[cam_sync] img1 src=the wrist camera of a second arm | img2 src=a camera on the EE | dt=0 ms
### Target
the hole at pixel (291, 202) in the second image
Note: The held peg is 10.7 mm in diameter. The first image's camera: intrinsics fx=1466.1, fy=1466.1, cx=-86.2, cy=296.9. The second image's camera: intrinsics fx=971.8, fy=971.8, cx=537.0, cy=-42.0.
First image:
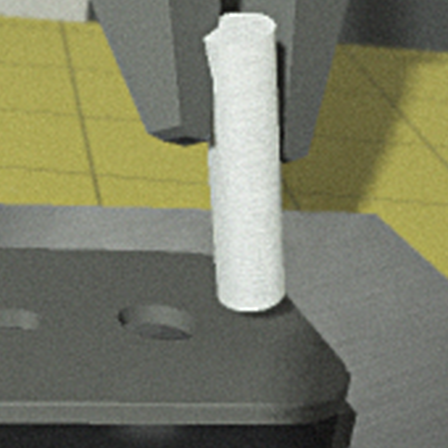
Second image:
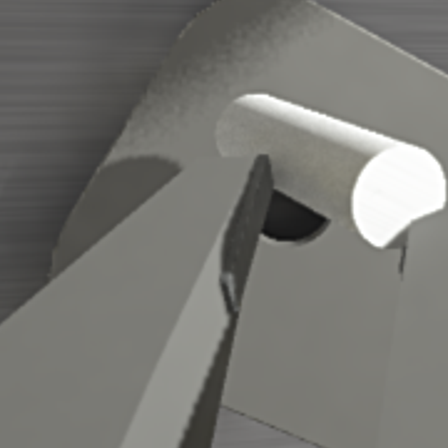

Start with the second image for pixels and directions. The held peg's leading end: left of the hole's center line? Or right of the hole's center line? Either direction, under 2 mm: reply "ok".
Left

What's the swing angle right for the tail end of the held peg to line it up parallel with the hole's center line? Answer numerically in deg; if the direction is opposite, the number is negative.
-17

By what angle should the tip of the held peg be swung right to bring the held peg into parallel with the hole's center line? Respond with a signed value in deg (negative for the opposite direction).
17

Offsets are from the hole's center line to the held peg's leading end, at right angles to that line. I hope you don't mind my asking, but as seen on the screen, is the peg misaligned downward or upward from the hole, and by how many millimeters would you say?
Upward, 13 mm

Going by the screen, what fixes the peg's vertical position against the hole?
Bring it lower
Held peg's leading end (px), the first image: [250, 291]
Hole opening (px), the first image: [159, 321]
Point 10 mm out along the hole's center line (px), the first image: [167, 267]
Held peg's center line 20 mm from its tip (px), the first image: [245, 186]
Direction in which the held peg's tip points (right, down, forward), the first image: [0.17, 0.82, 0.55]
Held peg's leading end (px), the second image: [252, 131]
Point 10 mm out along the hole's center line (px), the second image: [296, 217]
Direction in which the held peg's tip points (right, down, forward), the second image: [-0.57, 0.00, 0.82]
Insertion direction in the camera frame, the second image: [-0.31, 0.01, 0.95]
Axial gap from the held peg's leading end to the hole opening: 10 mm
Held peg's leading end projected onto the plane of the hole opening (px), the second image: [250, 121]
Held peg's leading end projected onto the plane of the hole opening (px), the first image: [240, 344]
